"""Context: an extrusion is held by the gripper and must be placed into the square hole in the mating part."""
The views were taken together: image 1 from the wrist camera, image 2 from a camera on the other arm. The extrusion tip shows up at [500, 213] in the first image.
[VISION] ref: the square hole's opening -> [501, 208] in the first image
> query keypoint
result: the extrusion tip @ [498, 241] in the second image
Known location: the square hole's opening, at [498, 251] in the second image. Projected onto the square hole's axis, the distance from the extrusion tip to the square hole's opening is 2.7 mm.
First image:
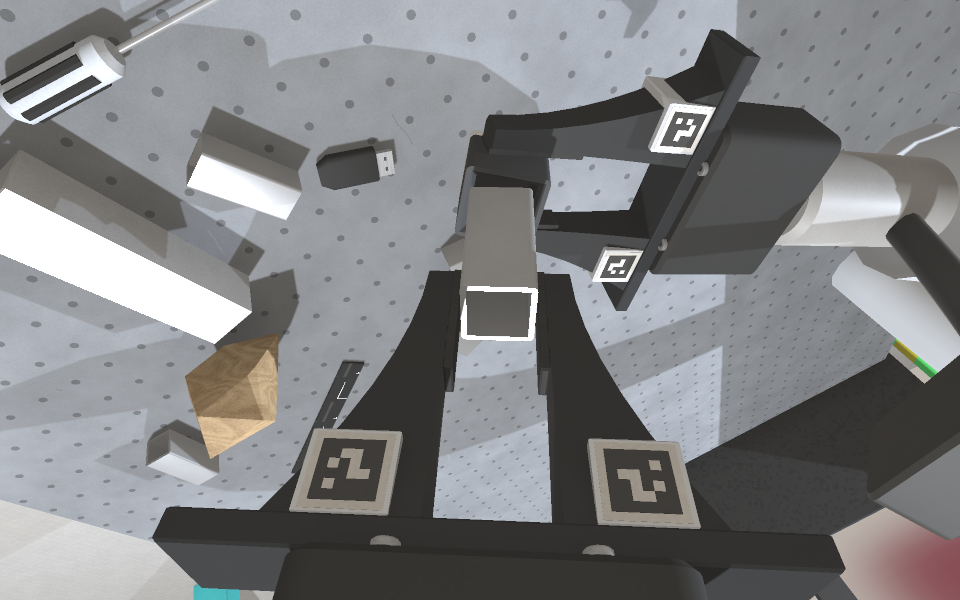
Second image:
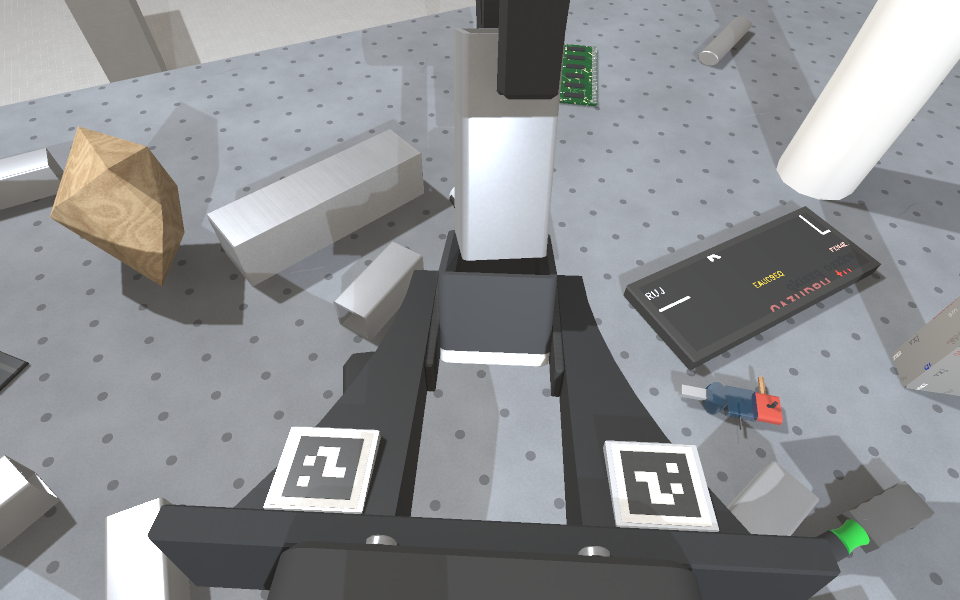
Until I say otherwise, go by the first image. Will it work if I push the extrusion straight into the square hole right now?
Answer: Not yet. Twist the extrusion 11° clockwise, as seen from its rear end. Then slide it straight in.
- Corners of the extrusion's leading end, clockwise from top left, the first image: [469, 186], [533, 187], [529, 238], [470, 237]
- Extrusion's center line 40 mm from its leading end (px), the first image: [498, 297]
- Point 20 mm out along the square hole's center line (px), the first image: [499, 246]
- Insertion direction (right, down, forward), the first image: [0.04, -0.69, 0.72]
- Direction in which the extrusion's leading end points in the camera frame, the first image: [0.04, -0.69, 0.72]
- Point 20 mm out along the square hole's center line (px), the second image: [501, 172]
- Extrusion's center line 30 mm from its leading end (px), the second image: [503, 116]
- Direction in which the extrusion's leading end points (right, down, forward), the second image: [-0.02, 0.87, 0.49]
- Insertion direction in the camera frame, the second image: [-0.02, 0.87, 0.49]
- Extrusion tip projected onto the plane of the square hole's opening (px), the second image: [498, 251]
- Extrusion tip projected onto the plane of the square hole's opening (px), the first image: [500, 209]
